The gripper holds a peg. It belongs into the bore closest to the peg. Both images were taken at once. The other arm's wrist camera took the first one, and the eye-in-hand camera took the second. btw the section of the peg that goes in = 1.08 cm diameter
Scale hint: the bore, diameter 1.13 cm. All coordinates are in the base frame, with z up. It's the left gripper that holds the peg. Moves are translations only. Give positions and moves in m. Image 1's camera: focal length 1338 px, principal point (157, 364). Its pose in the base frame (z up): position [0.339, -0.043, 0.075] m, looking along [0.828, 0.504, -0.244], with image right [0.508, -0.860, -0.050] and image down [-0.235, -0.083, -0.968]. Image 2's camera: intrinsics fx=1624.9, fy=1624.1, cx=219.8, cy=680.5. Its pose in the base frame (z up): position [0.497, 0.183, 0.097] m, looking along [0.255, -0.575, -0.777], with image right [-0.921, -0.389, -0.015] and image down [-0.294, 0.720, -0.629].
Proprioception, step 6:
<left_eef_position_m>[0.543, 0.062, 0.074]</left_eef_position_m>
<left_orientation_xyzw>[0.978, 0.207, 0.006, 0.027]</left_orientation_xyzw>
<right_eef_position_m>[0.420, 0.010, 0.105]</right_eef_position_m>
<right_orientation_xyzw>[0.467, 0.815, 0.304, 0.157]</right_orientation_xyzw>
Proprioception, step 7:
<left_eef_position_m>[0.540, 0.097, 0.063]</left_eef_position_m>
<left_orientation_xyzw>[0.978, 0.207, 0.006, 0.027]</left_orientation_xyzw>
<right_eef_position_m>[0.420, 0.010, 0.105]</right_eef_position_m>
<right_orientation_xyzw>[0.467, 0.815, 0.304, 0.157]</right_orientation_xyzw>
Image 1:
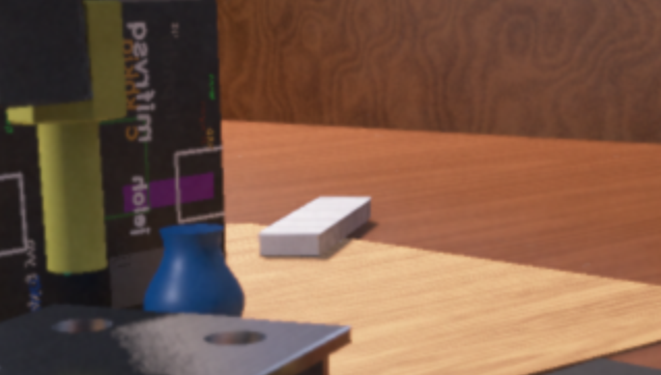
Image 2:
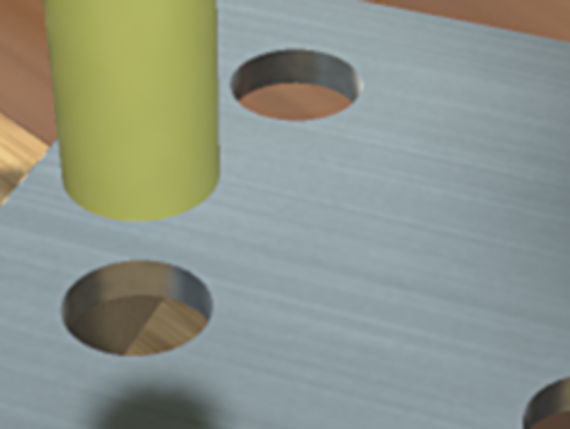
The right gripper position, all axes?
[0.420, 0.010, 0.105]
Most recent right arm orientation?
[0.467, 0.815, 0.304, 0.157]
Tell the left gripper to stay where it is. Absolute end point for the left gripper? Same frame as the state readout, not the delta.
[0.540, 0.097, 0.063]
